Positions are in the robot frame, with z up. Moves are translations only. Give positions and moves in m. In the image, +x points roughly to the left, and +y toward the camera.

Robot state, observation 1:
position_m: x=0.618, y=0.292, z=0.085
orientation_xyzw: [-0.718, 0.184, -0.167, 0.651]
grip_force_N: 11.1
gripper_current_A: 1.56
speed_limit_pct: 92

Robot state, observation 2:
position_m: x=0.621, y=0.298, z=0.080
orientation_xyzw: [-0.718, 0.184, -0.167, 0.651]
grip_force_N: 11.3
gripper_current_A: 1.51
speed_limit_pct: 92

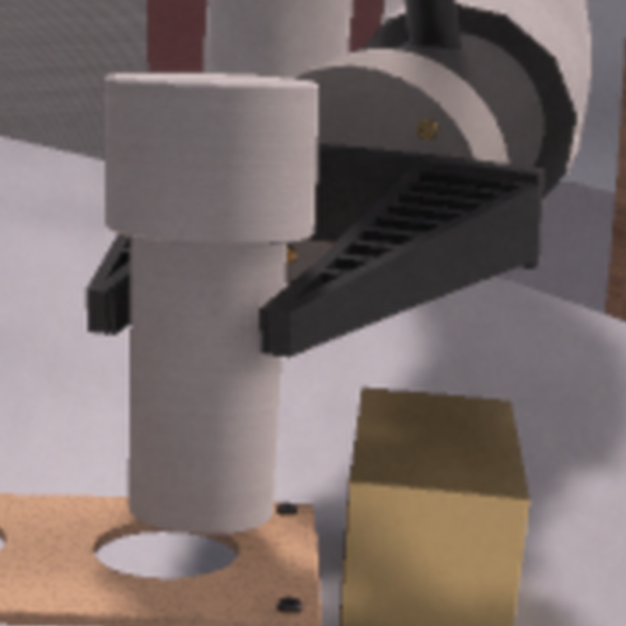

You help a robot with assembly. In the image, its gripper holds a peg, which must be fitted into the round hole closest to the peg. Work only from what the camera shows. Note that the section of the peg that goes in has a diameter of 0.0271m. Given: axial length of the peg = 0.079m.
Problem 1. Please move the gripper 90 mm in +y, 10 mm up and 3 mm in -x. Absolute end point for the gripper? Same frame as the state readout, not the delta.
x=0.618, y=0.388, z=0.090
